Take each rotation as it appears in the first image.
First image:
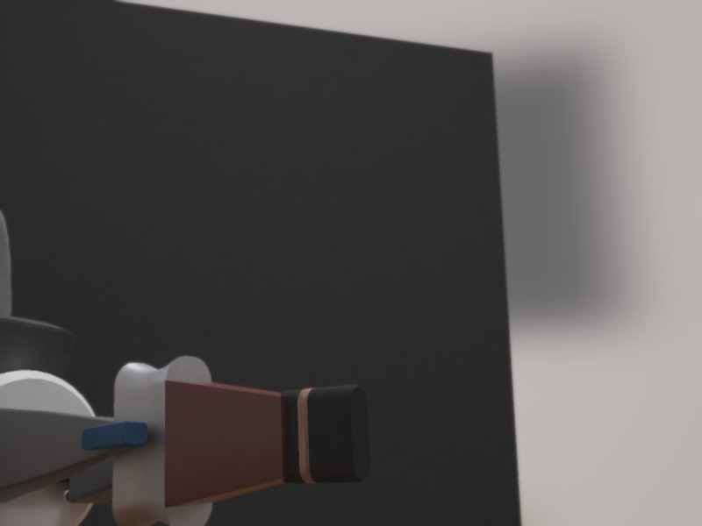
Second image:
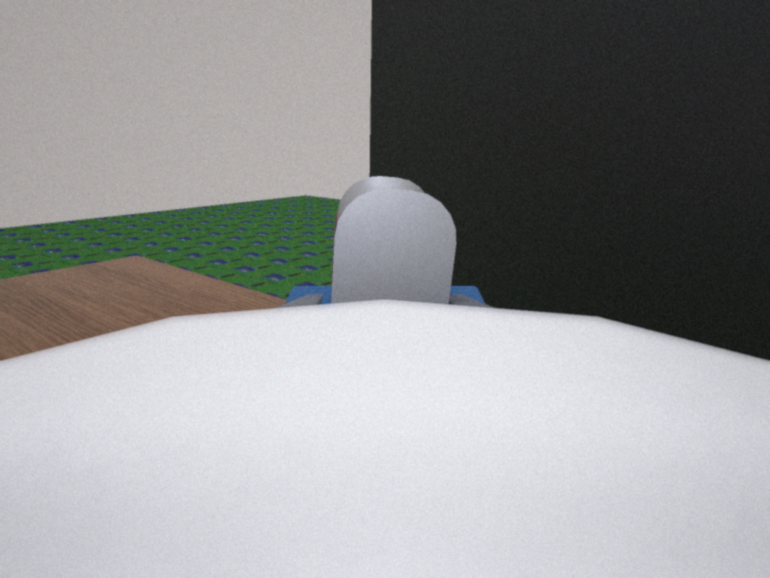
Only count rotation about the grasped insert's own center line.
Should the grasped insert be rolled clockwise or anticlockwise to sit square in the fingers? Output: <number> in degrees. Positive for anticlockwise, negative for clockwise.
-4.7
